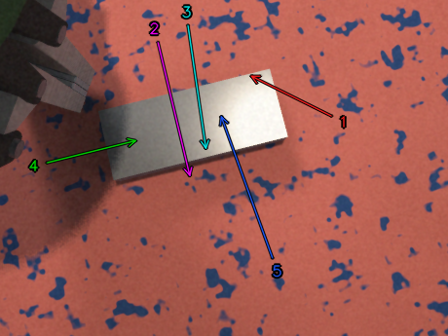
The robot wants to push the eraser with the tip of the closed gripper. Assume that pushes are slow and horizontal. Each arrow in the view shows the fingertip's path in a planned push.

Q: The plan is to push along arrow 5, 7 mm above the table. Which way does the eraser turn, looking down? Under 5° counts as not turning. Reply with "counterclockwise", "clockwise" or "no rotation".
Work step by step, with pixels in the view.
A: The push goes from [272, 258] to [221, 116].
In the view, it goes mostly up.
The center of mass is at [193, 126].
The push's line passes right of the center of mass.
Pushing up, right of the center of mass, turns it counterclockwise.
Answer: counterclockwise
